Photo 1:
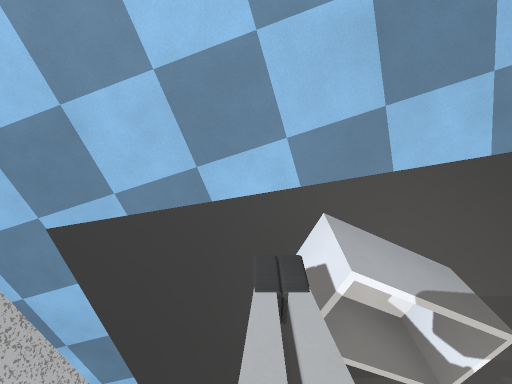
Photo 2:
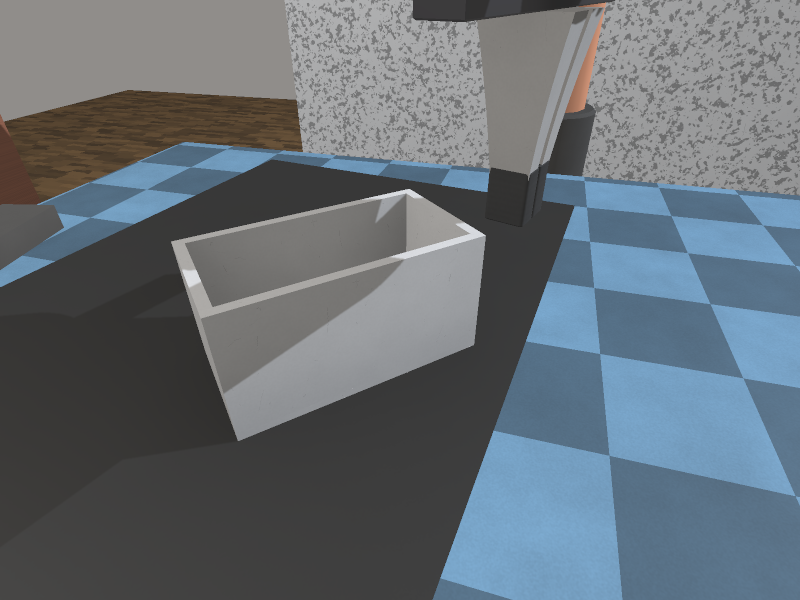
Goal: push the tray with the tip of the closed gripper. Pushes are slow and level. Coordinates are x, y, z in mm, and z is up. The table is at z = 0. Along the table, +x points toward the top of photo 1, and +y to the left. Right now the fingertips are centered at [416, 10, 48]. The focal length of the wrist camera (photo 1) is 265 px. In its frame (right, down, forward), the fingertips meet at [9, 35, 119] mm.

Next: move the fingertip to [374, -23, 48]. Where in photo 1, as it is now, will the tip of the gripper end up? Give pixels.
[338, 334]

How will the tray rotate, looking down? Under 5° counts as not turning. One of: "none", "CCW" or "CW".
CCW
